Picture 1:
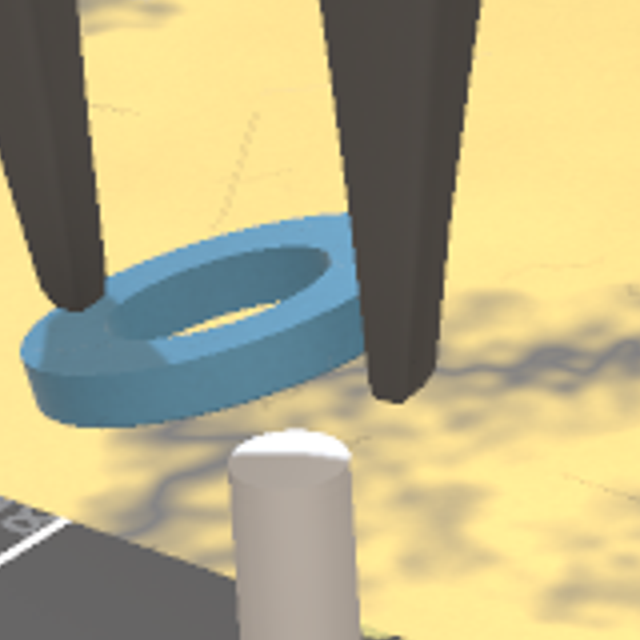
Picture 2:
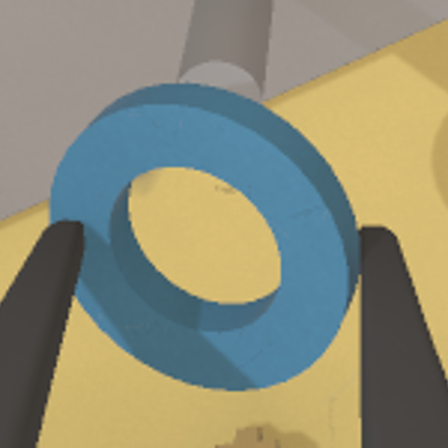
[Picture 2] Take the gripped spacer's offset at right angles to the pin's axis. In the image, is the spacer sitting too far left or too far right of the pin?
Right

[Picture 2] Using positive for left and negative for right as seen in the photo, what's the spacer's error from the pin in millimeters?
-1 mm

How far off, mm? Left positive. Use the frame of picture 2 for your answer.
-1 mm

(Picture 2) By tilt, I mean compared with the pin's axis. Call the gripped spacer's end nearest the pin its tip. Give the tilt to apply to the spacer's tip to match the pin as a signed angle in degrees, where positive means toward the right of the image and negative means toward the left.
-17°

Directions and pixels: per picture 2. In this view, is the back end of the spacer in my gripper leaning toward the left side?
Yes

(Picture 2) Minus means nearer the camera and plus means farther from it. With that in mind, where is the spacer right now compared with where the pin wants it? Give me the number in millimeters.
+5 mm
